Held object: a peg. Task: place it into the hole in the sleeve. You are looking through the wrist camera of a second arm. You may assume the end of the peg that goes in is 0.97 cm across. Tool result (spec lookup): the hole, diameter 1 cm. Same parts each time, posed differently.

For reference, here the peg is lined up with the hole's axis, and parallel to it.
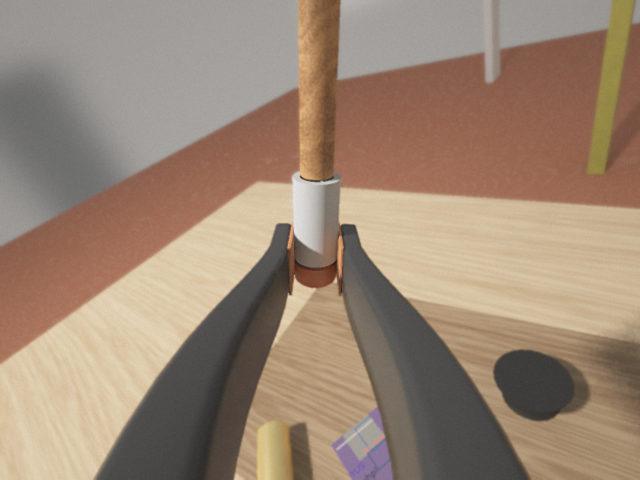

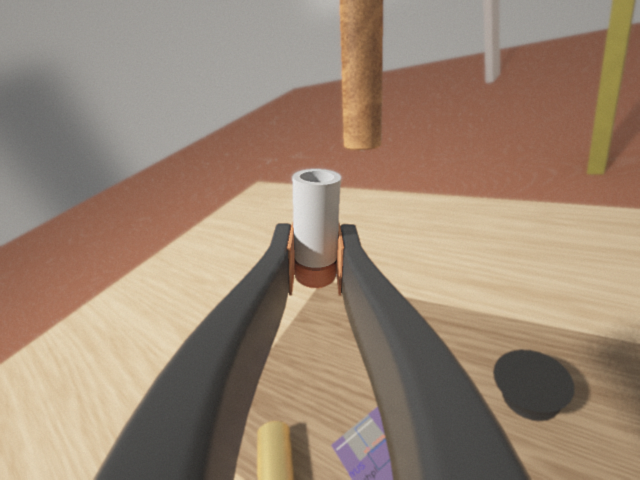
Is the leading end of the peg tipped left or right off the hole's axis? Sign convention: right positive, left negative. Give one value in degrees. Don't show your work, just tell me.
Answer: +5

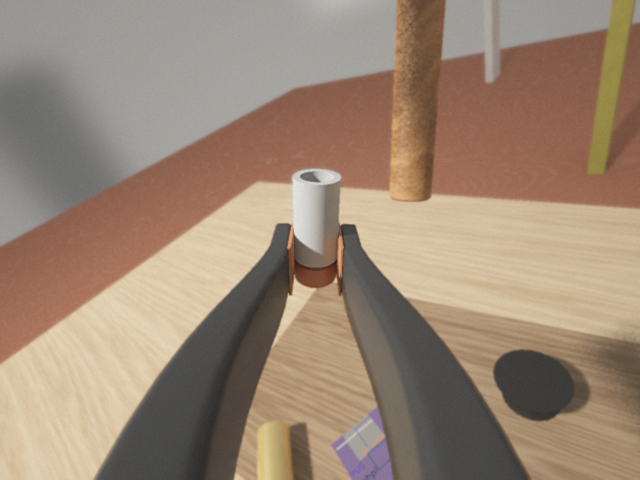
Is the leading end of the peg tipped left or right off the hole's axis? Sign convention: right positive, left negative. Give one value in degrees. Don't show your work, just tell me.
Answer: +4

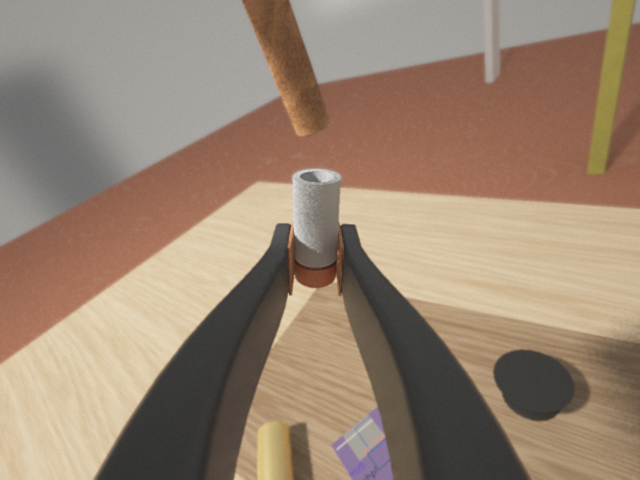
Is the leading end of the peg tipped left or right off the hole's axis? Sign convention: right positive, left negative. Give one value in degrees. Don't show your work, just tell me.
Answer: +21
